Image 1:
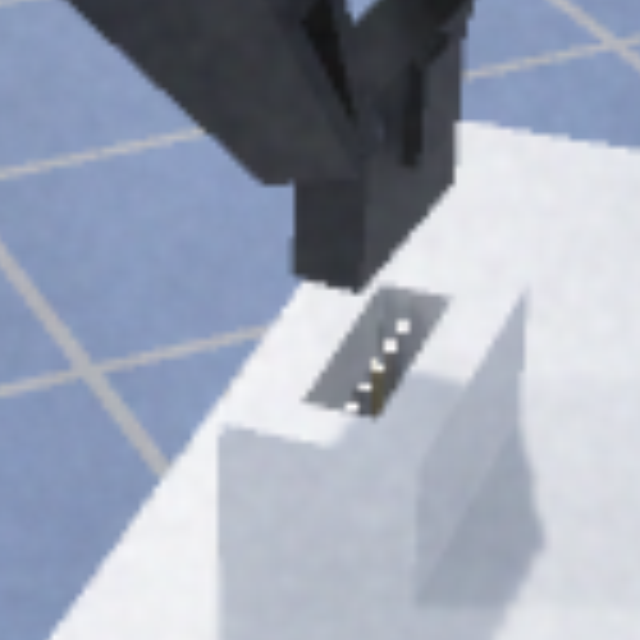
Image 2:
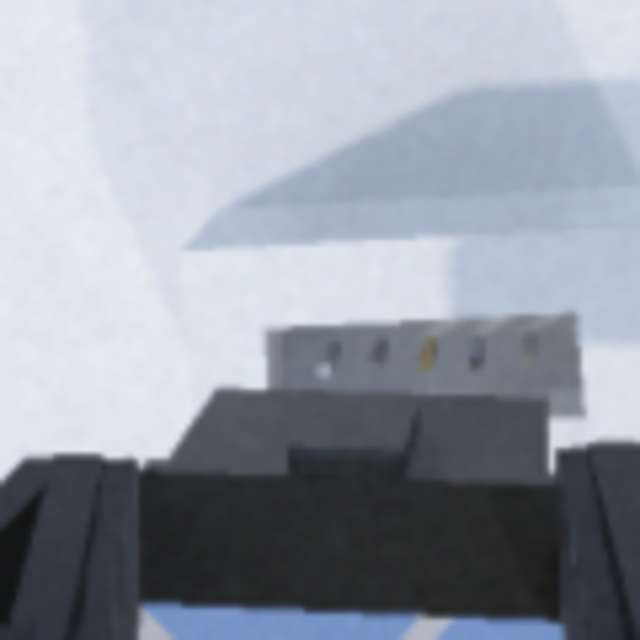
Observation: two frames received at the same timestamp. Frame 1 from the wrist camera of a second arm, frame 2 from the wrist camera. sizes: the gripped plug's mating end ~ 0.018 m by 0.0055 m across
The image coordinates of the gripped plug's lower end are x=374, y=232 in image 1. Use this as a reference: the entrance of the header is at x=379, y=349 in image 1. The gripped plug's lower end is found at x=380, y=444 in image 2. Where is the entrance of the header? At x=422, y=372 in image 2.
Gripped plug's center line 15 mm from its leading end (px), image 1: x=385, y=52
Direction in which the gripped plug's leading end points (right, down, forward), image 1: [0.04, 0.84, 0.54]
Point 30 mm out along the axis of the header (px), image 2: x=367, y=560
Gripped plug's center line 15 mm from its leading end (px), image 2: x=349, y=535
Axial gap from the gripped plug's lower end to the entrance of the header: 9 mm
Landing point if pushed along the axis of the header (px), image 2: x=396, y=395
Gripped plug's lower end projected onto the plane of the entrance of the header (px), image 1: x=370, y=335
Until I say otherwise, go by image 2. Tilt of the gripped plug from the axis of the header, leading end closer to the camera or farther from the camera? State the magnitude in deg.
Farther, 1 degree
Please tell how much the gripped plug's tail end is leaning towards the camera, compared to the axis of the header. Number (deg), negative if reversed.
1
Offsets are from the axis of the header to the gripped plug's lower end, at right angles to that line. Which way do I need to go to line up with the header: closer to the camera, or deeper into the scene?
Closer to the camera.
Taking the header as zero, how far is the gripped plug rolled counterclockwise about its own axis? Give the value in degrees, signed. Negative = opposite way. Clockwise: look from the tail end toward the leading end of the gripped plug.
-4
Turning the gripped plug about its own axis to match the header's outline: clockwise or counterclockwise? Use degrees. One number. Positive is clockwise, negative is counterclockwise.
-4
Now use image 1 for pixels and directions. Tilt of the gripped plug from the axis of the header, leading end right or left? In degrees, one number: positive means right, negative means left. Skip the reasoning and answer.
-1
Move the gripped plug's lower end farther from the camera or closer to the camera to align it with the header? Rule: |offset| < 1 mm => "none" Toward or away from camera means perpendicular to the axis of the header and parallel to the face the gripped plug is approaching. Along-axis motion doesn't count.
Closer
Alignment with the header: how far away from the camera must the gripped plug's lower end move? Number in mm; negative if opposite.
-2
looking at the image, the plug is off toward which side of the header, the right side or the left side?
the left side
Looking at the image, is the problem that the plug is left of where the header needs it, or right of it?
It's left of it.
